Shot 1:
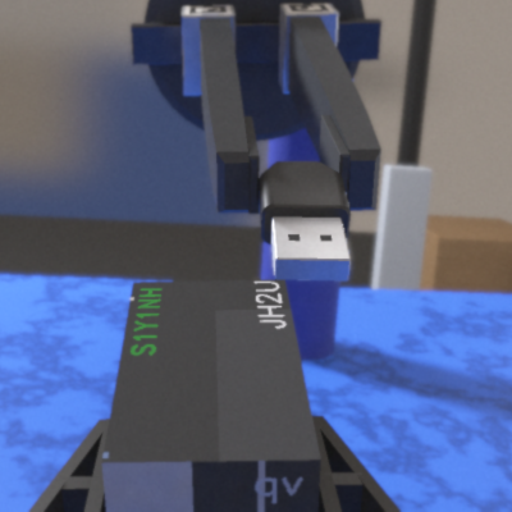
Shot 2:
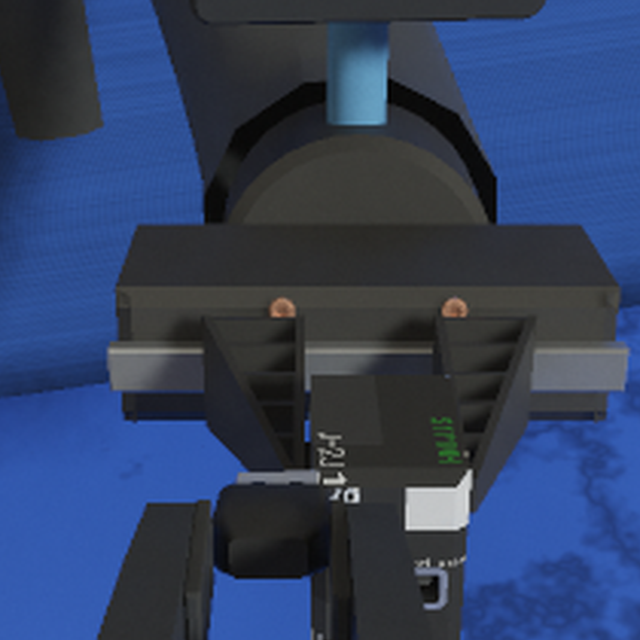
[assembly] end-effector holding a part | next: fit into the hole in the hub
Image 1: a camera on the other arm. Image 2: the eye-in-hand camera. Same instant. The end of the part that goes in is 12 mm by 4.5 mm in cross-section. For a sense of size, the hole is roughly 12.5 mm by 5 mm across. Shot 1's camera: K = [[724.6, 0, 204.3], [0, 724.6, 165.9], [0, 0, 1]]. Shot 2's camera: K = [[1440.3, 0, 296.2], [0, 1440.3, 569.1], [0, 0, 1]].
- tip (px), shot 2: [279, 485]
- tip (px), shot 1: [312, 270]
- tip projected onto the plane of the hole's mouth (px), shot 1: [314, 276]
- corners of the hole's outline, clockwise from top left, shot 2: [358, 574], [440, 574], [439, 602], [358, 602]
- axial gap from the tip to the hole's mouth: 2.0 mm

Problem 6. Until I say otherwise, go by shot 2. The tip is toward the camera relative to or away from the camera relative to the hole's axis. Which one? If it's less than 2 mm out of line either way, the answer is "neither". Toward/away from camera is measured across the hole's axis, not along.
toward

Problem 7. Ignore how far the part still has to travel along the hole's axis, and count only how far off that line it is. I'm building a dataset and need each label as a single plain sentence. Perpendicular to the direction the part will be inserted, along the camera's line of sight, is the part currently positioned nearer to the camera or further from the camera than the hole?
It is positioned nearer to the camera.

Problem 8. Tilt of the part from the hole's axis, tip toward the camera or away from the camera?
away

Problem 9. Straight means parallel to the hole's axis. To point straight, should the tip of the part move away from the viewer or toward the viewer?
toward
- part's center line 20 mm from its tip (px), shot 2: [272, 531]

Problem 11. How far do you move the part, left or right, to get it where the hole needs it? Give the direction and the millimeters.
17.0 mm right
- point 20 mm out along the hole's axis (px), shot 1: [201, 307]
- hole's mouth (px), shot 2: [399, 588]
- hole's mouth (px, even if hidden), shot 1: [201, 373]
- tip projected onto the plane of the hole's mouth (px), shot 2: [279, 480]

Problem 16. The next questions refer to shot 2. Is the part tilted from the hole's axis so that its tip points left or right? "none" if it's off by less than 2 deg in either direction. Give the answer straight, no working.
none

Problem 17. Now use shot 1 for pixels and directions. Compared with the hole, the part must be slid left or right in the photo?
Left
